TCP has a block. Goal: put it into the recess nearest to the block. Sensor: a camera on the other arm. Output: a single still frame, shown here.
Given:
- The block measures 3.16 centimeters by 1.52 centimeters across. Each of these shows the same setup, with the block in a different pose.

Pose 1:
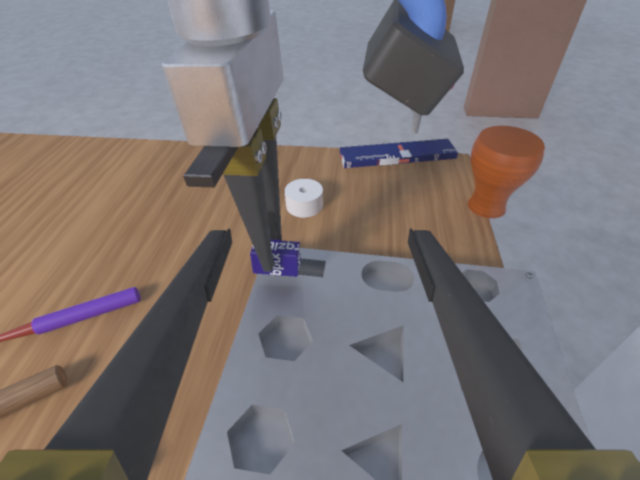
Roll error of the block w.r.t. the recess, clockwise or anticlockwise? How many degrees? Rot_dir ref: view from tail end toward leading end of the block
3° anticlockwise
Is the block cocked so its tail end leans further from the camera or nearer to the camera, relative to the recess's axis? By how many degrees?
3° further
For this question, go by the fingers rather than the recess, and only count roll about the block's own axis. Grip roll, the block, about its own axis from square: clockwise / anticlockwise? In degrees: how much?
3° anticlockwise
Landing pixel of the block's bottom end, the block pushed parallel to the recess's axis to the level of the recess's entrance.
x=278, y=276
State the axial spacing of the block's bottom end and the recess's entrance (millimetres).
9.6

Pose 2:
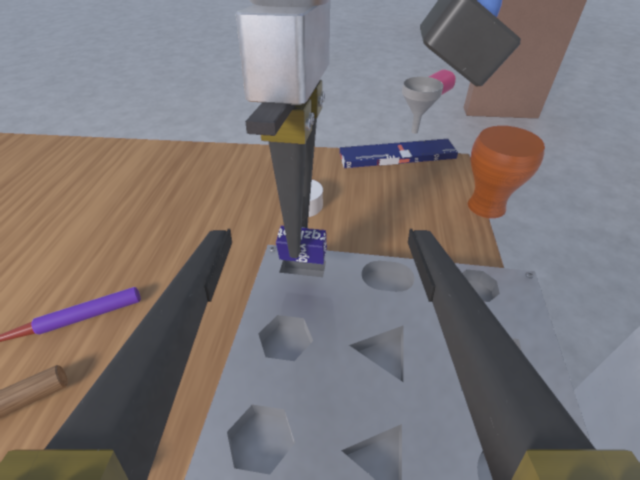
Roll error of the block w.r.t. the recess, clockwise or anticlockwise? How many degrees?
1° clockwise
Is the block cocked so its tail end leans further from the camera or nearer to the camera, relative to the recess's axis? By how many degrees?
7° nearer
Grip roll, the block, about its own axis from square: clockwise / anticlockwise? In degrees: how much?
0°
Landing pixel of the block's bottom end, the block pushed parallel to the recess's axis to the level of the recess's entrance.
x=304, y=270
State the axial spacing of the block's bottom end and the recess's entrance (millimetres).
17.4

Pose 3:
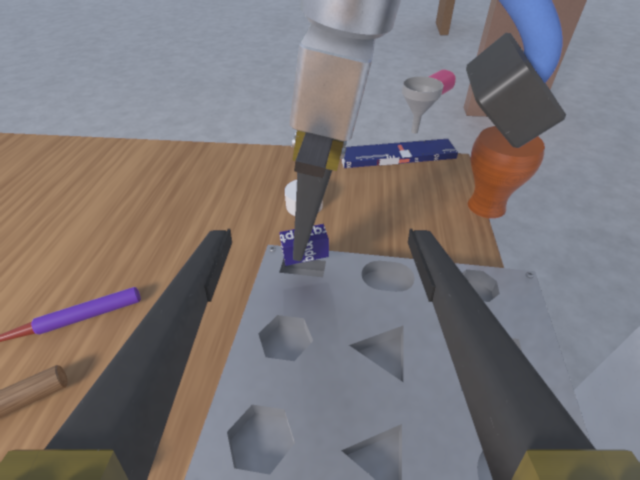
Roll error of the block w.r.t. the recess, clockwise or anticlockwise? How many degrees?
22° anticlockwise
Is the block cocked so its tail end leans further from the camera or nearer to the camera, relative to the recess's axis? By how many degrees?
5° nearer
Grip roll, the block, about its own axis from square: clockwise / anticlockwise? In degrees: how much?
22° anticlockwise
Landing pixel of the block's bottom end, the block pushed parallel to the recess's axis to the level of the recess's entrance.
x=306, y=267
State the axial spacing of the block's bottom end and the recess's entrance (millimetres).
14.4
